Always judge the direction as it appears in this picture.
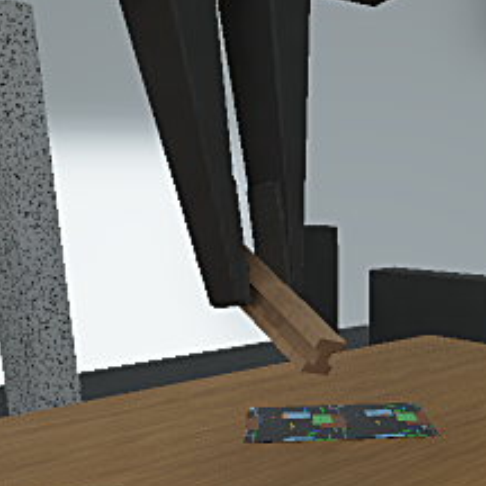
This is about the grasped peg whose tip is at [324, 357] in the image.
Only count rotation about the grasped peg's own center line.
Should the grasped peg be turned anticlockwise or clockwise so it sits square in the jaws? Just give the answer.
anticlockwise

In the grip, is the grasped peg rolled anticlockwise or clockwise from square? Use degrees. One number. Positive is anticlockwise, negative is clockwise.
-17
